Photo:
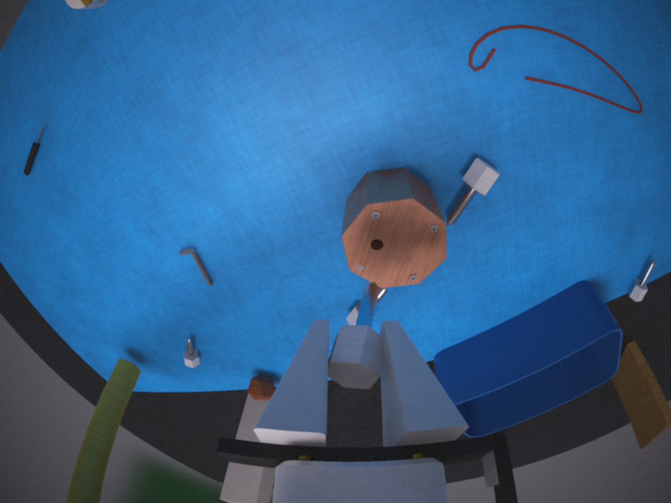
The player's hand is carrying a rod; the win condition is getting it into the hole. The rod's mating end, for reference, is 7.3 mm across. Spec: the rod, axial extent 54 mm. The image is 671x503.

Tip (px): [373, 283]
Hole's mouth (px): [376, 244]
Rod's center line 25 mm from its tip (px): [364, 321]
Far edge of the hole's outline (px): [377, 250]
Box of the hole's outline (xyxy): [370, 239, 383, 250]
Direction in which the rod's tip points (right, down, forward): [0.24, -0.59, 0.77]
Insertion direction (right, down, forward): [0.08, -0.56, 0.82]
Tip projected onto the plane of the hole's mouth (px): [372, 243]
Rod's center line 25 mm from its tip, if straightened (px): [374, 320]
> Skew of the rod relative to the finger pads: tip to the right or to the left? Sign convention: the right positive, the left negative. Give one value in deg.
13
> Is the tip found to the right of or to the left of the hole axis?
Left
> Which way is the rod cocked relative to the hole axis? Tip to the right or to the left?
Right
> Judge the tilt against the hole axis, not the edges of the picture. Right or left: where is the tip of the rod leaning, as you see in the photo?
right
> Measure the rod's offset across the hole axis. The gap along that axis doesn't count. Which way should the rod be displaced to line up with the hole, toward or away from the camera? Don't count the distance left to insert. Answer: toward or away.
away
